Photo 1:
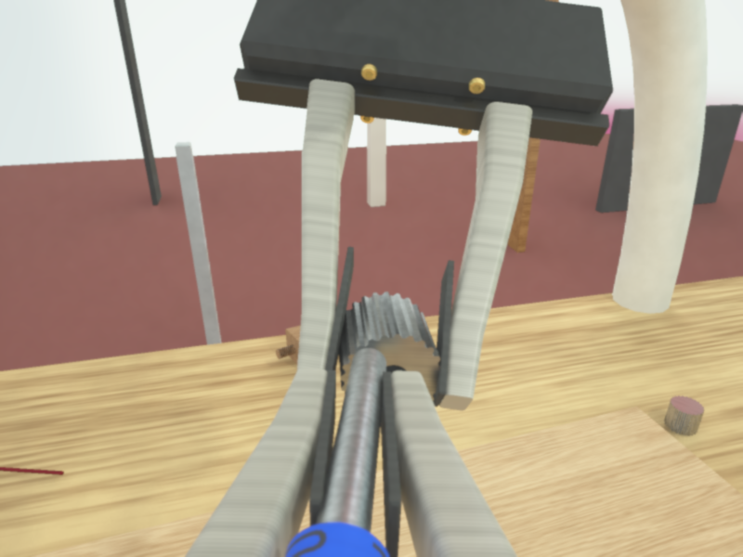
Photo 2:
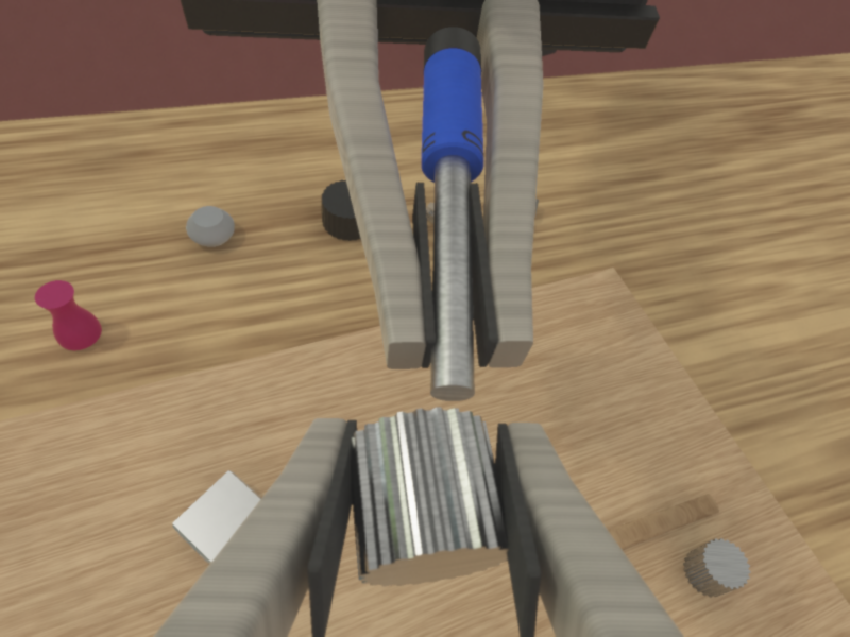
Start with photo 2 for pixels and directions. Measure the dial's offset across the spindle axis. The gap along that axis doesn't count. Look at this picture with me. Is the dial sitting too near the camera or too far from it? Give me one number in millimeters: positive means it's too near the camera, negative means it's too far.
-6.4 mm

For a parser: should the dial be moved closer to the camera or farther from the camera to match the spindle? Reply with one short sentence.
It should be moved closer to the camera.

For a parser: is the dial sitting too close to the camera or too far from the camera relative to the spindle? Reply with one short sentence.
It is too far from the camera.

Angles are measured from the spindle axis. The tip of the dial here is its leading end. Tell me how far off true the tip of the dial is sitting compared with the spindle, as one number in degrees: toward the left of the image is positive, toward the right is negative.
10°

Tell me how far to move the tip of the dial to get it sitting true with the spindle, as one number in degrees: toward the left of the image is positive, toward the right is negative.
-10°

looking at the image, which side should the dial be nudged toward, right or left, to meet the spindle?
right

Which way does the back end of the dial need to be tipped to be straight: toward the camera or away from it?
The back end needs to be tipped away from the camera.

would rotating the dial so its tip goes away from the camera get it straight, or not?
no
